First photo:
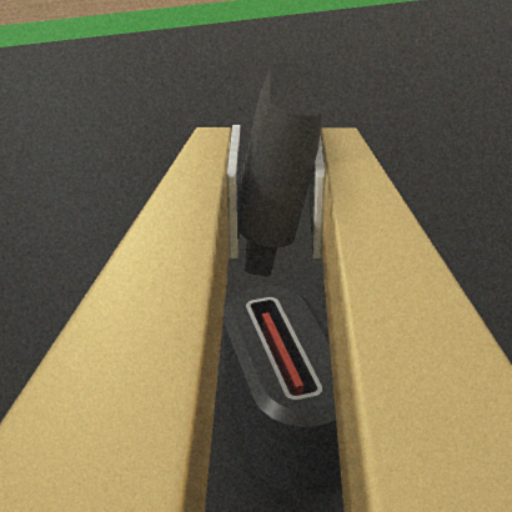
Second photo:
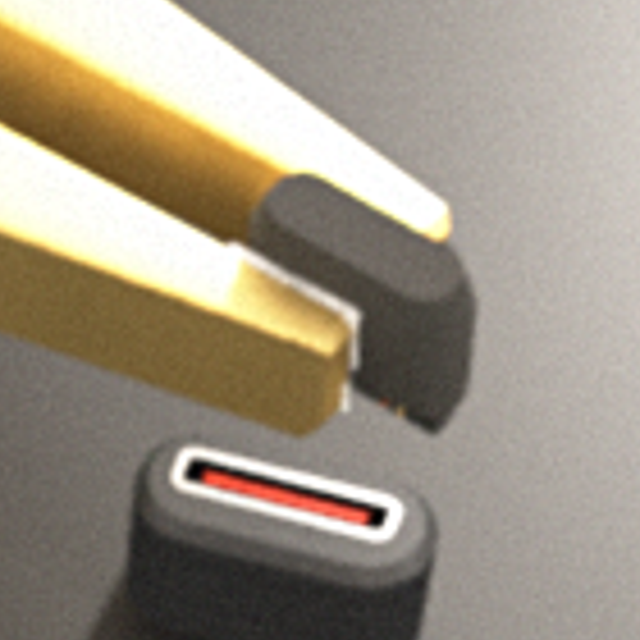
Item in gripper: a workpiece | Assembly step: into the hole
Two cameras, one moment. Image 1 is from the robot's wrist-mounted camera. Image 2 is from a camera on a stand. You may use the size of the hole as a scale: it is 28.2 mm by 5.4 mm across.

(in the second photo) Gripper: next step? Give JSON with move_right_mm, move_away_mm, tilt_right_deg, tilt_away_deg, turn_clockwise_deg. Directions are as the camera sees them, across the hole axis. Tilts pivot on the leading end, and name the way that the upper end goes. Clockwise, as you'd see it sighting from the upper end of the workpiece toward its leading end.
{"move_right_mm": -6.7, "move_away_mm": -1.5, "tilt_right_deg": 3, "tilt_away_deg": 12, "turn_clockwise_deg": -18}
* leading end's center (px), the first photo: [258, 236]
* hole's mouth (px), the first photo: [281, 344]
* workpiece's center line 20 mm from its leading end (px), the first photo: [281, 140]
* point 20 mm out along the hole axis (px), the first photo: [282, 259]
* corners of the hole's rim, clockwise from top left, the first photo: [248, 303], [273, 299], [319, 391], [291, 397]
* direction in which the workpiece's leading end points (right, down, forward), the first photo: [-0.20, 0.89, 0.42]
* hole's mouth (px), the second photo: [285, 493]
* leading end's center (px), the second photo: [356, 373]
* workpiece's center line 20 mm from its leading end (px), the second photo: [361, 283]
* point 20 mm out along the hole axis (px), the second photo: [300, 384]
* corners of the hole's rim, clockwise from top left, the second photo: [189, 452], [394, 506], [383, 535], [177, 481]
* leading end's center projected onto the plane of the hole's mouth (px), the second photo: [337, 491]
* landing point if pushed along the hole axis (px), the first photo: [259, 326]

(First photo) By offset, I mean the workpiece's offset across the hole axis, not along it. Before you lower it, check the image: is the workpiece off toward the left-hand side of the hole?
Yes

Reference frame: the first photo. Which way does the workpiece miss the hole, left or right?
left
